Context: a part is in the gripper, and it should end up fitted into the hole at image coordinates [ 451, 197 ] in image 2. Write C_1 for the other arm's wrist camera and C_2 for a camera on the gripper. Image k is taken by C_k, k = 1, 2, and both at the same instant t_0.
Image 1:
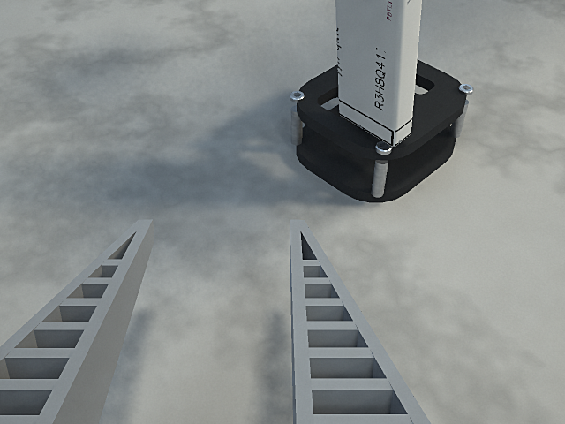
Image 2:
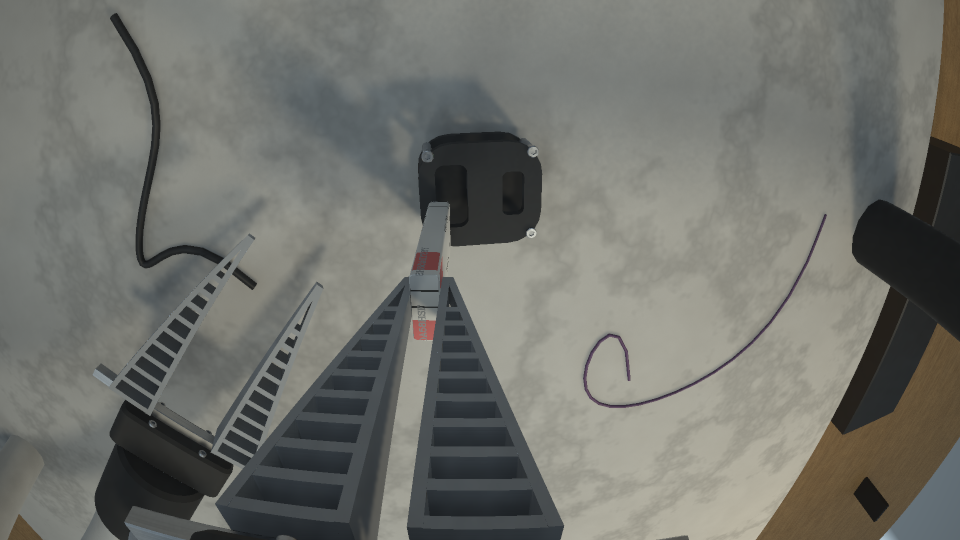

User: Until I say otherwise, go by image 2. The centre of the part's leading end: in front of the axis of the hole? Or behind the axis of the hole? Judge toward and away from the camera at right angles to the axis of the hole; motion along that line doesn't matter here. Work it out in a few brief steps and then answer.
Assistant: Image 2: tip at [439, 227], hole at [451, 197]
Image 1: tip at [374, 123], hole at [357, 110]
Let g be the gap along the axis, d the offset away from image 2's camera, and s the offset to the right in image 2
s ≈ -9.2 mm
In image 2 it looks 14.0 mm out along the axis: 0.32 g + 0.94 d + 0.05 s = 14.0
In image 1 it looks -4.4 mm out along the axis: 0.81 g - 0.3 d + 0.51 s = -4.4
Solving: g = 5.4 mm, d = 13.6 mm
Answer: Behind
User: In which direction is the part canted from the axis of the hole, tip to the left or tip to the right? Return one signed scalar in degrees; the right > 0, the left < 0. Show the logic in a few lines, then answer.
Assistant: Tip at [439, 227]
50 mm back along its center line: [432, 270]
If it were straight, that would be at [446, 270]
The difference has a component of 13.5 px to the left
At about 2.32 px/mm, that's 13.5 / 2.32 = 5.8 mm
Its back end leans asin(5.8 / 50) = 7° that way, so its tip points to the right
Answer: 7
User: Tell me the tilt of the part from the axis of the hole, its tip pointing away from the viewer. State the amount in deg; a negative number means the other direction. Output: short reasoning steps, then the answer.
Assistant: Tip at [439, 227]
50 mm back along its center line: [432, 270]
If it were straight, that would be at [446, 270]
The difference has a component of 2.7 px toward the viewer
At about 2.07 px/mm, that's 2.7 / 2.07 = 1.3 mm
Its back end leans asin(1.3 / 50) = 1° that way, so its tip points away from the viewer
Answer: 1
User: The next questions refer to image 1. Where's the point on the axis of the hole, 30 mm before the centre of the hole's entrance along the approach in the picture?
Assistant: [363, 44]
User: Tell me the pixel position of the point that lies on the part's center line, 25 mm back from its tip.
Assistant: [375, 70]
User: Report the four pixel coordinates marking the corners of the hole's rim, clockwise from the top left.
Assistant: [312, 100], [339, 84], [404, 120], [377, 138]
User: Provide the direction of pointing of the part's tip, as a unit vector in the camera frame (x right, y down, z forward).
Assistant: [0.09, 0.64, 0.76]
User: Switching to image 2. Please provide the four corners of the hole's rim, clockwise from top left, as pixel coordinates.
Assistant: [434, 166], [467, 164], [468, 226], [437, 228]
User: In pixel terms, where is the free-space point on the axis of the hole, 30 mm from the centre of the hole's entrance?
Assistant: [456, 217]
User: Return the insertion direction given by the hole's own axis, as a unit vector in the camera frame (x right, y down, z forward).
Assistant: [-0.13, -0.46, 0.88]
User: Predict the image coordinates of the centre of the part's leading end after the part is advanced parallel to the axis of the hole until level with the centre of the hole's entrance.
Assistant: [439, 223]
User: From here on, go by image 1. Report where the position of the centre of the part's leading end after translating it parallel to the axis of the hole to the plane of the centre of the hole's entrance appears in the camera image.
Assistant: [373, 134]
